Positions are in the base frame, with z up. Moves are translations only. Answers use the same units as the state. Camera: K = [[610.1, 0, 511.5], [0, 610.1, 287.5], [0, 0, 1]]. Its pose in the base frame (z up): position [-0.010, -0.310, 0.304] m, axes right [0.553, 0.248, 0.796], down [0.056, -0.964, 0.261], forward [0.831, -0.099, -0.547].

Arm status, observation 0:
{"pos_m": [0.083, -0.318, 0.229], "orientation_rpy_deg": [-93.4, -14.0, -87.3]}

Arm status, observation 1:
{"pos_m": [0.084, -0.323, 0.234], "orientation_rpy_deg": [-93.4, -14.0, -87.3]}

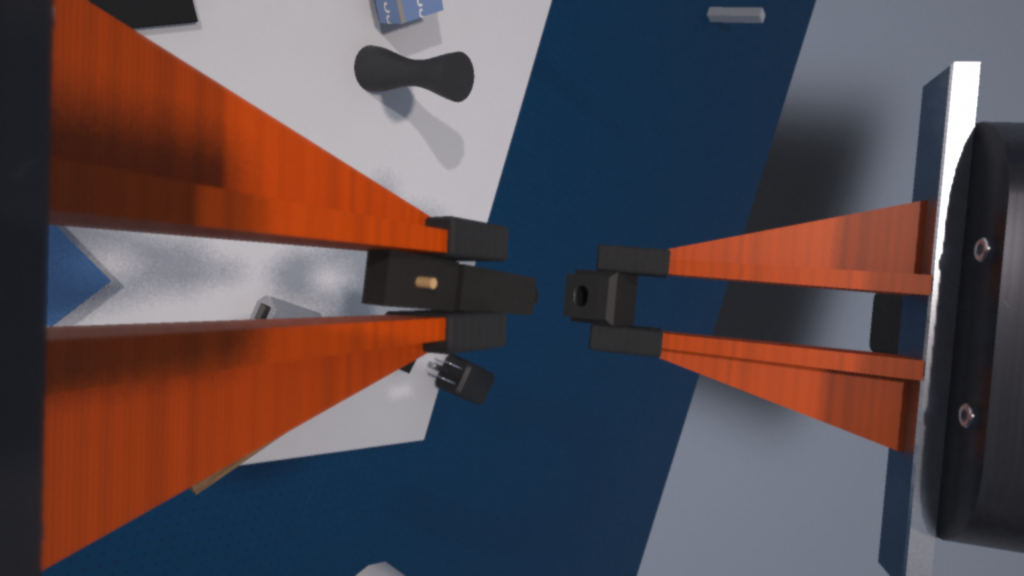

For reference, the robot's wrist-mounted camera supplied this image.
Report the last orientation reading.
[-93.4, -14.0, -87.3]

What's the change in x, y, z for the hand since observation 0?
[0.001, -0.005, 0.005]

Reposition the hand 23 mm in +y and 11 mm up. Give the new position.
[0.084, -0.300, 0.245]

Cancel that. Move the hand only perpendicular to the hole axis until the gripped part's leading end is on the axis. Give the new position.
[0.084, -0.321, 0.239]
